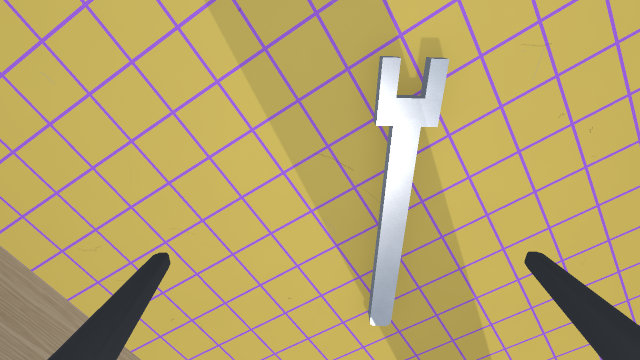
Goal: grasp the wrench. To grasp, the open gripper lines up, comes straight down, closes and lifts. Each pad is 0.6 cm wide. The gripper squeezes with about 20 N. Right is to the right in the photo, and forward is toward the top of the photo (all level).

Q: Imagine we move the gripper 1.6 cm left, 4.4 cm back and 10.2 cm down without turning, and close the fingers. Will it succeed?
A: No

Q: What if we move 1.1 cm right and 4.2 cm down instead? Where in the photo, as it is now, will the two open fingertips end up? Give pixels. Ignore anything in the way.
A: (237, 194) and (495, 194)

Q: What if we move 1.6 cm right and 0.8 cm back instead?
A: (225, 280) and (568, 278)

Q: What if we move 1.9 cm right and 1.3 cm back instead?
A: (237, 291) and (573, 290)

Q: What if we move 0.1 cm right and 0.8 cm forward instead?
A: (169, 236) and (537, 235)

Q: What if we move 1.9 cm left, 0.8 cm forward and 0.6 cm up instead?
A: (86, 250) and (476, 249)

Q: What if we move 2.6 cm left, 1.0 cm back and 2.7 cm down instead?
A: (133, 237) and (412, 236)
